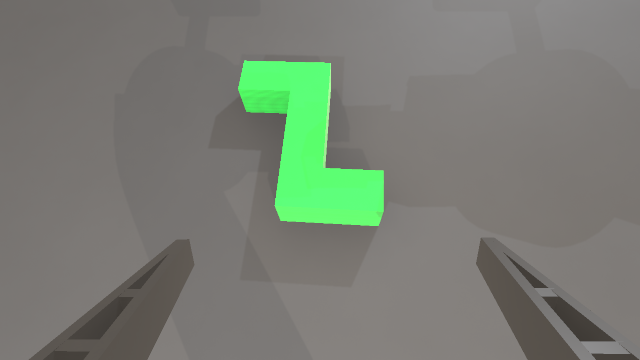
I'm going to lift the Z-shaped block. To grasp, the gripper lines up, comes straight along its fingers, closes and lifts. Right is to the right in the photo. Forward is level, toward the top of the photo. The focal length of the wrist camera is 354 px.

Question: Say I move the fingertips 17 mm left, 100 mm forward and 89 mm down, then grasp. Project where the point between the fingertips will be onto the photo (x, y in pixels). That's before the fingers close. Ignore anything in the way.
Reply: (306, 142)

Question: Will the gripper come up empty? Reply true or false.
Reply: false

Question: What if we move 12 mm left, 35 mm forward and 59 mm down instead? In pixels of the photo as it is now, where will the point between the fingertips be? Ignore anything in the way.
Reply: (310, 214)

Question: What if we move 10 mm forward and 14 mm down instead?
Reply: (332, 234)

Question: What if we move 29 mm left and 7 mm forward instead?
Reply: (251, 234)

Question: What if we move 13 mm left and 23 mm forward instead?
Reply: (296, 191)

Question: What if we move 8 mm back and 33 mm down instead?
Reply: (333, 291)

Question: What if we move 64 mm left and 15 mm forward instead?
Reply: (158, 212)

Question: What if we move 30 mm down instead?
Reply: (333, 270)
